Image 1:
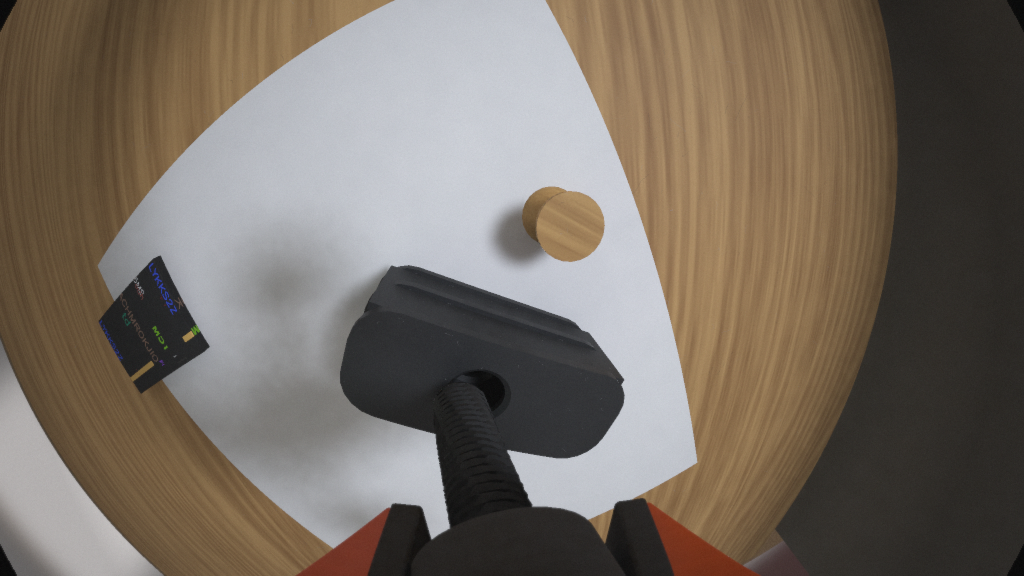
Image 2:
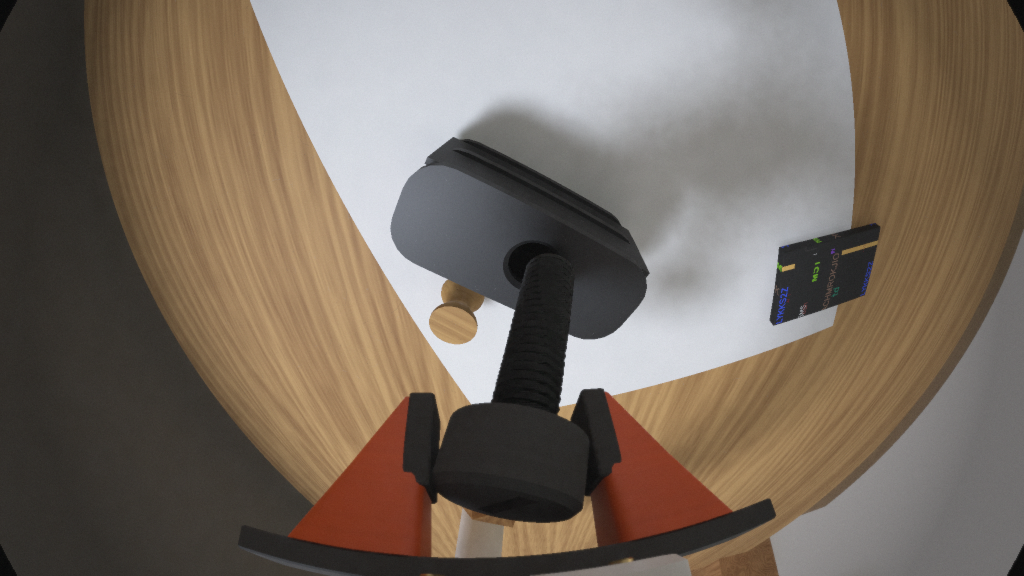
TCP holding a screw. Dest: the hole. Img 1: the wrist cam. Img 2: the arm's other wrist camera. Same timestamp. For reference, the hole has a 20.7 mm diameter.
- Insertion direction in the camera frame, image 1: [-0.15, -0.33, 0.93]
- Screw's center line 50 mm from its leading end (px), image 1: (486, 502)
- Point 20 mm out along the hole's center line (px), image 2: (531, 295)
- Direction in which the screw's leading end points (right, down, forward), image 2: [0.19, -0.65, 0.73]
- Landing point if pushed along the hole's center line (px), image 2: (550, 268)
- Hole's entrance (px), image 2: (533, 267)
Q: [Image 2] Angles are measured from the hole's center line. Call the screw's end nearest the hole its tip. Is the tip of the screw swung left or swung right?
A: It's swung right.
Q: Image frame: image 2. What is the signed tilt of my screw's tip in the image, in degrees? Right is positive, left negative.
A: 7.3°
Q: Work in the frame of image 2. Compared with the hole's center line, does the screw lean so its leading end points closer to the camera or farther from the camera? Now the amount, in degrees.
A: Closer, 7.5°
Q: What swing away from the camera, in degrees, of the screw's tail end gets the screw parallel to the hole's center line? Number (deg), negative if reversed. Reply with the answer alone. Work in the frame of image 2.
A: -7.5
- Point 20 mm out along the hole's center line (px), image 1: (482, 433)
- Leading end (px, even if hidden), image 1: (459, 405)
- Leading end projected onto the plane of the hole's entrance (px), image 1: (459, 399)
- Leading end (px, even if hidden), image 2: (550, 272)
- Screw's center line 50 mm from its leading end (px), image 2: (531, 376)
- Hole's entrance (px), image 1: (477, 397)
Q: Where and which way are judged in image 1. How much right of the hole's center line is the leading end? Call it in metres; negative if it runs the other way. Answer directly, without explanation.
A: -0.007
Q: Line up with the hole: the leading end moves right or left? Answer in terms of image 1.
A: Right
